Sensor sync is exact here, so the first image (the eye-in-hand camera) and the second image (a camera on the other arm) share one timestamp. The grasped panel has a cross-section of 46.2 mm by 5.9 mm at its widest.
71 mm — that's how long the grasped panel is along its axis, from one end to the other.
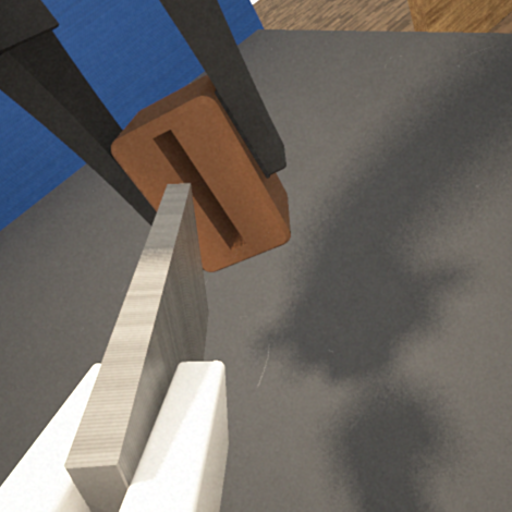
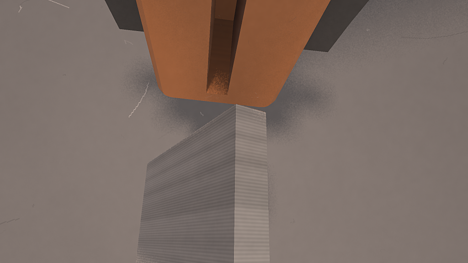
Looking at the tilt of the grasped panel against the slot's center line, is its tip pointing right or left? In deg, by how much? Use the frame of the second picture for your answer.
3 deg left
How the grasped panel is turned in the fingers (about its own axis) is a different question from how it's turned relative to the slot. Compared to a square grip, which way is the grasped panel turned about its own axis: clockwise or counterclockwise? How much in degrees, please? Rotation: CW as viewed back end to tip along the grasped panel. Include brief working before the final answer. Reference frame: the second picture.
Across its tip, its midline runs from [179, 141] to [203, 145]
Square in the fingers, that would run from [179, 141] to [203, 145]
So it's rolled about 0°
So: 0 deg
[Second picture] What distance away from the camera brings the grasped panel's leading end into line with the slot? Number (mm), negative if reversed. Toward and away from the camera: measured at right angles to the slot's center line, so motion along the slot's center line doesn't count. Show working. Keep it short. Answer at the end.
The second picture: tip at [191, 143], slot at [222, 48]
The first picture: tip at [190, 255], slot at [203, 195]
Let g be the gap along the axis, d the offset away from the second picture's camera, and s the offset to the right in the second picture
s ≈ -4.6 mm
In the second picture it looks 21.2 mm out along the axis: 0.81 g + 0.58 d + 0.02 s = 21.2
In the first picture it looks 0.8 mm across the axis (right is positive): 0.69 d + 0.72 s = 0.8
Solving: g = 22.0 mm, d = 6.0 mm
So: -6.0
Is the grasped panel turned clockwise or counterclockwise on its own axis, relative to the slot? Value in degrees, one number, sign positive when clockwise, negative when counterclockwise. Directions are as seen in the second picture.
26
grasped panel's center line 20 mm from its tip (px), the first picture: [181, 302]
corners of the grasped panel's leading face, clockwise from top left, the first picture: [167, 183], [190, 183], [208, 311], [190, 312]
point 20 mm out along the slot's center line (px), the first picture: [194, 230]
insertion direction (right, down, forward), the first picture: [-0.03, -0.58, 0.81]
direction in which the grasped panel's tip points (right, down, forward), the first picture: [-0.07, -0.56, 0.83]
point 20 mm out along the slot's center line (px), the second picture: [214, 128]
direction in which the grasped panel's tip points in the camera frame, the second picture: [0.02, -0.94, 0.35]
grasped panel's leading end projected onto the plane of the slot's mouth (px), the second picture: [202, 59]
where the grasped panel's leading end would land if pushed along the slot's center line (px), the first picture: [201, 214]
